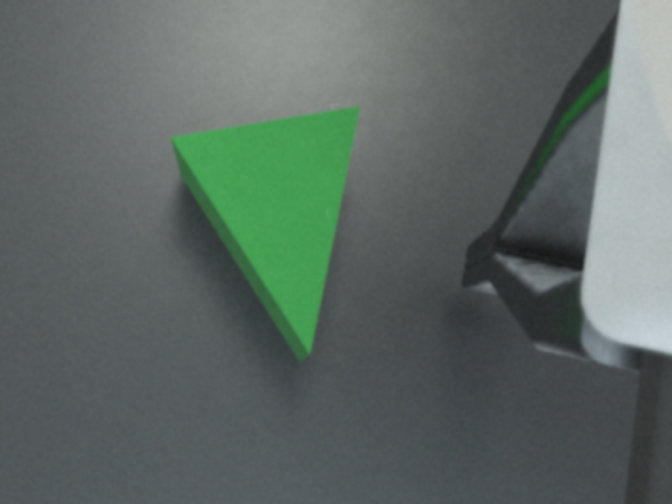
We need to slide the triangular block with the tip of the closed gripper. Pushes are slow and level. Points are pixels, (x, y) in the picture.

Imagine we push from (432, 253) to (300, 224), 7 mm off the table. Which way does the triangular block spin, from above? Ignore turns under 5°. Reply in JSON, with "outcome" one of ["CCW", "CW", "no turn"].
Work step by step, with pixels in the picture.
In the picture, it goes mostly left.
The center of mass is at (276, 212). Projected to the push's height, it's at (275, 219).
The push's line passes through the center of mass.
Pushing left, through the center of mass, slides it with almost no turn.
Answer: {"outcome": "no turn"}
